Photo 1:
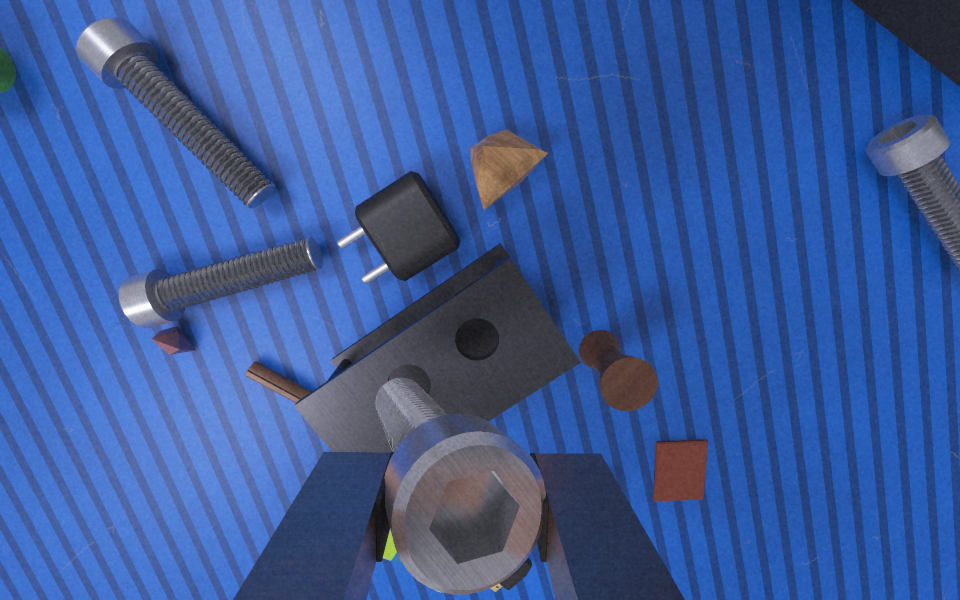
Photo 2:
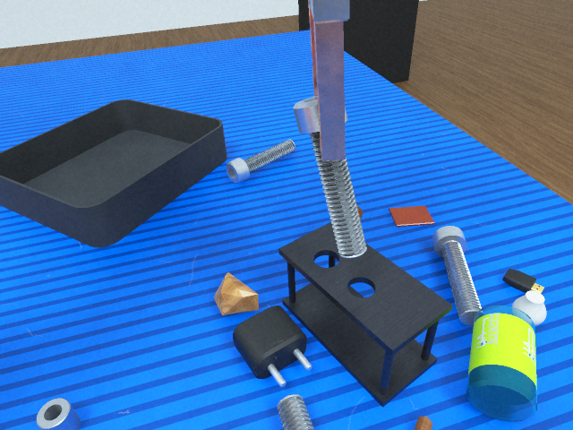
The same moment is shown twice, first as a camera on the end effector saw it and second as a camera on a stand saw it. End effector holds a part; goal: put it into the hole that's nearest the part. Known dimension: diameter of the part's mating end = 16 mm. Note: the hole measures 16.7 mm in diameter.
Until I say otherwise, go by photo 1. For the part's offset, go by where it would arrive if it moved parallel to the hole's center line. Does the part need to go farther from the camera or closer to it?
Farther from the camera, by 6.2 mm.
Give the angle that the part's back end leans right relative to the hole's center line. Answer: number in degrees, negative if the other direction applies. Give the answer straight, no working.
11.1
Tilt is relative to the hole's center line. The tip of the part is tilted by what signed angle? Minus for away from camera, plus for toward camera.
-16.9°
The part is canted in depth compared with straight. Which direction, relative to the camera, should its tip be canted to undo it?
Toward the camera
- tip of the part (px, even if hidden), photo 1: (399, 401)
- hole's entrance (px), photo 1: (408, 384)
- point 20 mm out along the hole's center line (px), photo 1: (402, 408)
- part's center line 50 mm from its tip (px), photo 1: (429, 446)
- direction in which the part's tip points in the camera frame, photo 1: [-0.29, 0.01, 0.96]
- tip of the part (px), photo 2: (353, 251)
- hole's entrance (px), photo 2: (361, 287)
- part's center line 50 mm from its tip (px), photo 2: (333, 167)
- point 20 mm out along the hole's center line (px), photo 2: (363, 262)
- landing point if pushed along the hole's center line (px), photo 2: (350, 287)
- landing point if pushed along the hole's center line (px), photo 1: (409, 369)
